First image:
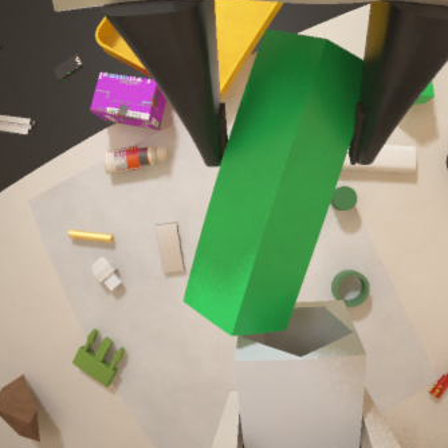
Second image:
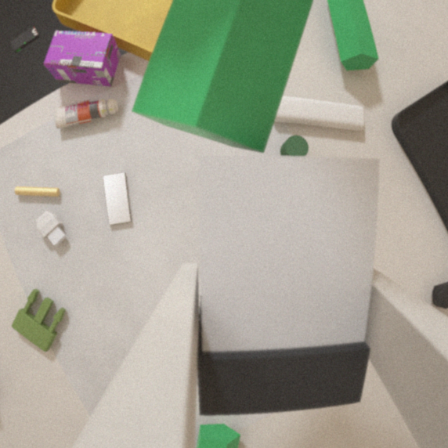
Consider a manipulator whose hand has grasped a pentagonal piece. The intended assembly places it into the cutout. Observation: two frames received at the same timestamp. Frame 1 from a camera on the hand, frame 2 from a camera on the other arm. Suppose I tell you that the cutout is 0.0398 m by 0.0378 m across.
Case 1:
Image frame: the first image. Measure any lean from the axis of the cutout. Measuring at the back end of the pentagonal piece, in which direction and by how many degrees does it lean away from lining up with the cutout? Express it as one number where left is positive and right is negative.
-18°
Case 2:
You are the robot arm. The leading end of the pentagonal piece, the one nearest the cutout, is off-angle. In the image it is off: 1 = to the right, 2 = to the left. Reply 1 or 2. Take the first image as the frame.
2
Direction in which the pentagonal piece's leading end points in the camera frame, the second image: [-0.31, 0.94, 0.15]
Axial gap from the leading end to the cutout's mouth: 7 mm
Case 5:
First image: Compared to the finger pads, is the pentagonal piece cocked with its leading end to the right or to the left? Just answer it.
Left
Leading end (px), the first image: (235, 309)
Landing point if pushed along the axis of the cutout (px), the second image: (198, 157)
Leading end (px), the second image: (198, 132)
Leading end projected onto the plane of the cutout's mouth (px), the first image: (236, 325)
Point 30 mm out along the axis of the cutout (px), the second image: (275, 55)
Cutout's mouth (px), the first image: (296, 327)
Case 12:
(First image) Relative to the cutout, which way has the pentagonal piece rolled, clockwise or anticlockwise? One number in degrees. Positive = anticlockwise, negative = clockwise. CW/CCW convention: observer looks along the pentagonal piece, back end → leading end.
0
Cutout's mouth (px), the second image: (276, 157)
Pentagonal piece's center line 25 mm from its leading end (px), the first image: (254, 248)
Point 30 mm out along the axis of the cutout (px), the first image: (295, 250)
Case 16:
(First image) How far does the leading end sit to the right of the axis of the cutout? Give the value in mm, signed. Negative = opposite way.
-22
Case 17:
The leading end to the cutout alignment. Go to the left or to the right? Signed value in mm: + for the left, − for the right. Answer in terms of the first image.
-22
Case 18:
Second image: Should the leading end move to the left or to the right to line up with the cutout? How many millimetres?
22 mm right
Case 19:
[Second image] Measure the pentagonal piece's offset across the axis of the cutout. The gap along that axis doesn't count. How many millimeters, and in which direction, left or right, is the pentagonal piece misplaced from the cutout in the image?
22 mm, left
